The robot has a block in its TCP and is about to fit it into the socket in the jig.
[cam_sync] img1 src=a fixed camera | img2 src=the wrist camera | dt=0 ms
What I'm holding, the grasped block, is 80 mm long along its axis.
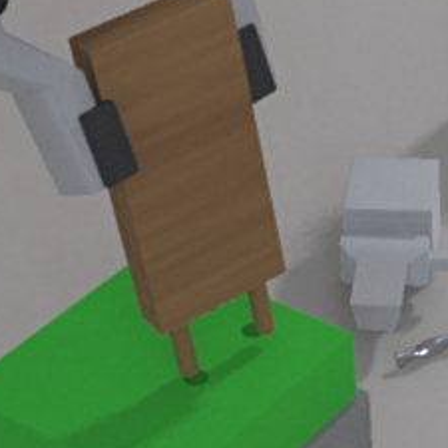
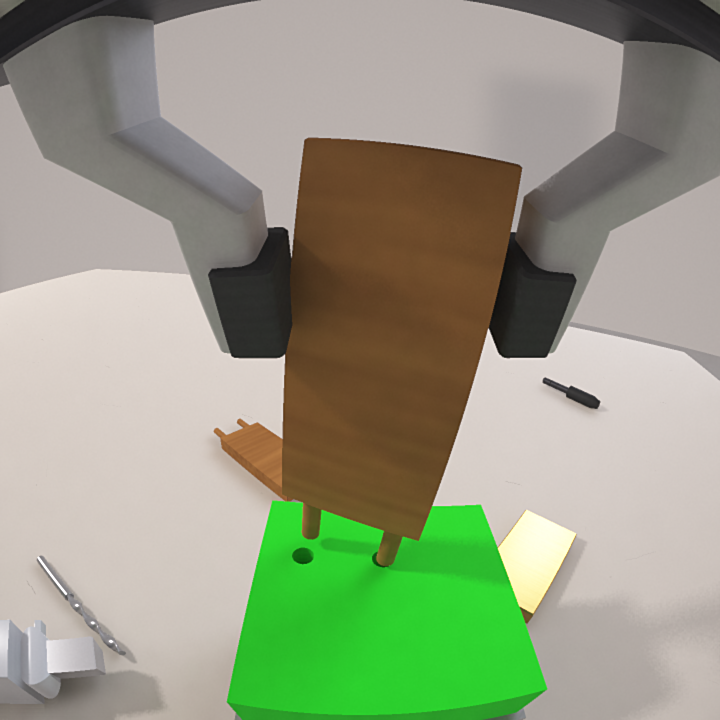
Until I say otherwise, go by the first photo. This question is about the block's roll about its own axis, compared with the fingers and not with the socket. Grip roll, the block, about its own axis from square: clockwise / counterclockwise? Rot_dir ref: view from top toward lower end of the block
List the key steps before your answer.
Across its lower end, its midline runs from [181, 377] to [274, 326]
Square in the fingers, that would run from [192, 384] to [262, 320]
So it's rolled about 18° clockwise
So: clockwise
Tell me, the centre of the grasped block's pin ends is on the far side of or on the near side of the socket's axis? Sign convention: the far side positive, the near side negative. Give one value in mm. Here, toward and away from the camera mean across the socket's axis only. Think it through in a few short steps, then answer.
The first photo: lower end at [228, 351], socket at [224, 353]
The second photo: lower end at [346, 547], socket at [343, 558]
Let g be the gap along the axis, d the offset away from the first photo's camera, and s the offset to the right in the first photo
s ≈ 0.7 mm
In the first photo it looks 0.3 mm out along the axis: 0.78 g + 0.63 d = 0.3
In the second photo it looks 2.5 mm out along the axis: 0.61 g - 0.55 d + 0.56 s = 2.5
Solving: g = 1.8 mm, d = -1.8 mm
So: -1.8
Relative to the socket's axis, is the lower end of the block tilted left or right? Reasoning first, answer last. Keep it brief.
Lower end at [228, 351]
50 mm back along its center line: [181, 152]
If it were straight, that would be at [206, 147]
The difference has a component of 24.9 px left
At about 5.34 px/mm, that's 24.9 / 5.34 = 4.7 mm
Its top leans asin(4.7 / 50) = 5° that way, so its lower end points right
So: right
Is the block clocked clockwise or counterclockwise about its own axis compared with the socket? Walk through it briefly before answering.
Across its lower end, its midline runs from [181, 377] to [274, 326]
Matched to the socket, that would run from [192, 384] to [262, 320]
So it's rolled about 19° clockwise
So: clockwise
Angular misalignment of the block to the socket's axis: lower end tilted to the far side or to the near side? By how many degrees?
0°
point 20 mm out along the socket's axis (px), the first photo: [216, 276]
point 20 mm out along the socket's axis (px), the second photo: [346, 497]
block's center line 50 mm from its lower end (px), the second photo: [381, 350]
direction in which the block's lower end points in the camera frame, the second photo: [-0.13, 0.90, 0.42]
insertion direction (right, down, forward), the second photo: [-0.06, 0.93, 0.36]
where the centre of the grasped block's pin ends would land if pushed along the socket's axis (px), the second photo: [346, 552]
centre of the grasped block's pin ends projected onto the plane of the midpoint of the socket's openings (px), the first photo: [229, 358]
